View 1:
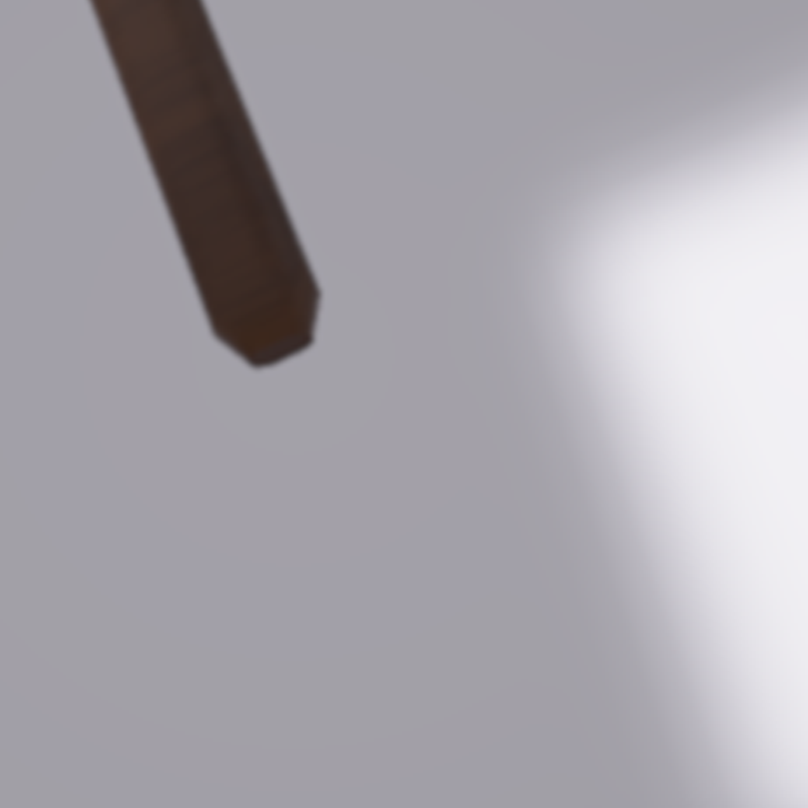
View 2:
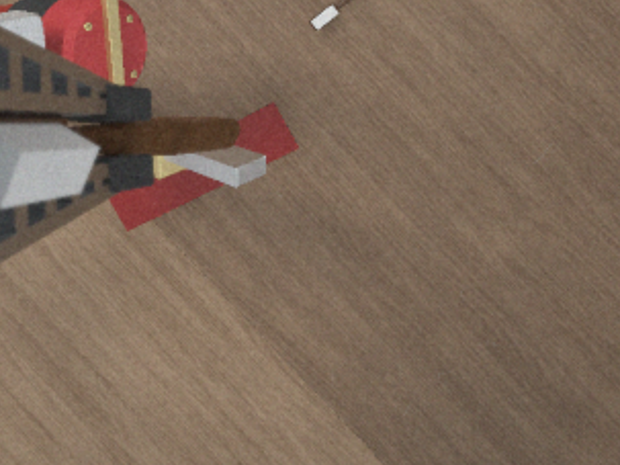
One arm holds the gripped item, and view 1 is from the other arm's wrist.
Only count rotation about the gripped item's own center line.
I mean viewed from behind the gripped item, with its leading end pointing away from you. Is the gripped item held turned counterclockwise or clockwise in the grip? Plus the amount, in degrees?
28.4° clockwise
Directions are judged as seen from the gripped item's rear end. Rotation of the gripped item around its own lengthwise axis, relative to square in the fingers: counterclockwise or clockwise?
clockwise
